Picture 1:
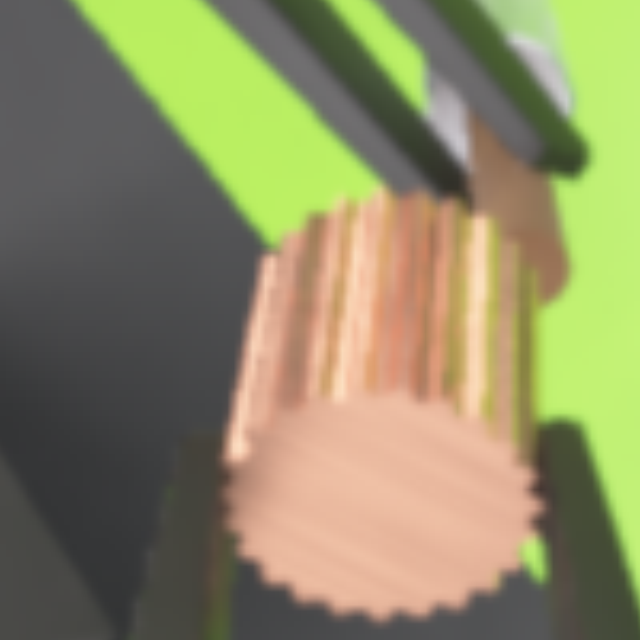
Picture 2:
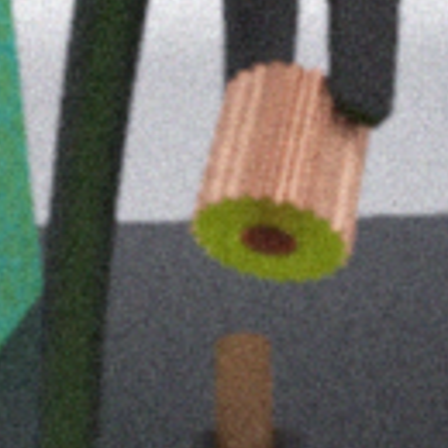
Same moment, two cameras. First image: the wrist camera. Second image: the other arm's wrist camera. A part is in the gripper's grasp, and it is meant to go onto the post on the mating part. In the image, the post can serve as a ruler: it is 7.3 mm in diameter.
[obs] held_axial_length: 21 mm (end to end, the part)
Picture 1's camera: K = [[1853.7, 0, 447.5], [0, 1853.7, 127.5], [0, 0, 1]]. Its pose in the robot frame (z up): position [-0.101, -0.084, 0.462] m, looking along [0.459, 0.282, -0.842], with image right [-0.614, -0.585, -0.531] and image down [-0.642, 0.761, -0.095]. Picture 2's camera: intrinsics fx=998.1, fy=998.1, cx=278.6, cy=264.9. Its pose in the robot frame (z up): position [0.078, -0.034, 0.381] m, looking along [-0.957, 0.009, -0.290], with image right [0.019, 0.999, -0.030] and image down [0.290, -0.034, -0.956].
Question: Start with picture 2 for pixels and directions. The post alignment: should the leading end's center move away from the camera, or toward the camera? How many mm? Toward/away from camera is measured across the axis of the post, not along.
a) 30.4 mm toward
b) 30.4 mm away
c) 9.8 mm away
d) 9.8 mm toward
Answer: c
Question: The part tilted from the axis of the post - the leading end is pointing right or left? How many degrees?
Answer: left, 12 degrees
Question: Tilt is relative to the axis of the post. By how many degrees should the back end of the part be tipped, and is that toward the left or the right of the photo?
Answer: 12°, toward the left.
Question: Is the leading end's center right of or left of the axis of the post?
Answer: right
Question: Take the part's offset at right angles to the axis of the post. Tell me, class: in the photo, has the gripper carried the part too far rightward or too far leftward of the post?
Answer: It has carried it too far rightward.
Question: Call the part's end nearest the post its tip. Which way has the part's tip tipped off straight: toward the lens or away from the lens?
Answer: Toward the lens, by 4°.
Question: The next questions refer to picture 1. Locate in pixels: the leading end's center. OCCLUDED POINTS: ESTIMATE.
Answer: (399, 302)
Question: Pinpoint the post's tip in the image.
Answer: (526, 271)
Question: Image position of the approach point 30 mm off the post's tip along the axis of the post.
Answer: (559, 475)
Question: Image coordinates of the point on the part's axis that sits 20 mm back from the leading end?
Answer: (381, 497)
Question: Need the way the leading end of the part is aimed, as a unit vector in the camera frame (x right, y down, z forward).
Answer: [0.04, -0.56, 0.83]
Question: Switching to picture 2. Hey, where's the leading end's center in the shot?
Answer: (269, 241)
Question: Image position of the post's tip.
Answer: (242, 343)
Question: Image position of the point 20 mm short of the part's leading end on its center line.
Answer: (296, 119)
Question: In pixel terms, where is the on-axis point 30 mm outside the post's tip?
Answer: (239, 151)
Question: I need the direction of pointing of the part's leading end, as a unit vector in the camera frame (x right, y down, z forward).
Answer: [-0.18, 0.85, -0.49]
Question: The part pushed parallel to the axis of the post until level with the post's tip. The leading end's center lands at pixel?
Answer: (271, 313)
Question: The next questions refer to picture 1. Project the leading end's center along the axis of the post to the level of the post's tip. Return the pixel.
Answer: (398, 244)
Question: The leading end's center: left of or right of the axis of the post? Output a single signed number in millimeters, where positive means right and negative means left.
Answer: -9.9
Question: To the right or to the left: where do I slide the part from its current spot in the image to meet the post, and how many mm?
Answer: To the right, 9.9 mm
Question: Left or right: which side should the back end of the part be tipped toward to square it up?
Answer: Right
